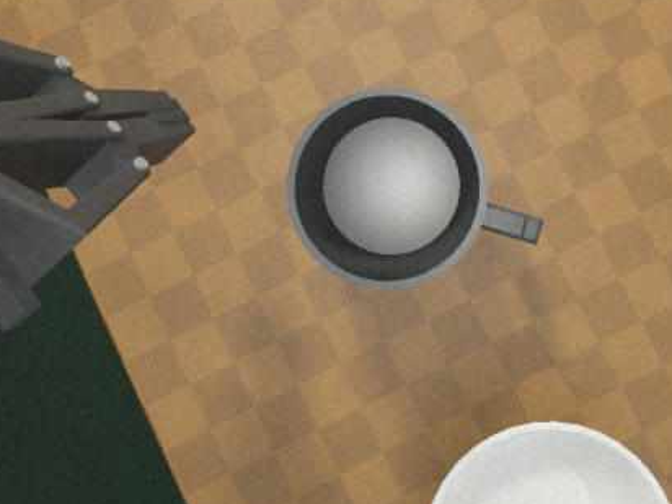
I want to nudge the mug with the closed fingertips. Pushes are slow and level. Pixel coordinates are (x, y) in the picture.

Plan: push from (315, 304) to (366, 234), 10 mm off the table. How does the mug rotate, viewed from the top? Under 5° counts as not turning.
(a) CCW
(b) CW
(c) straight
c
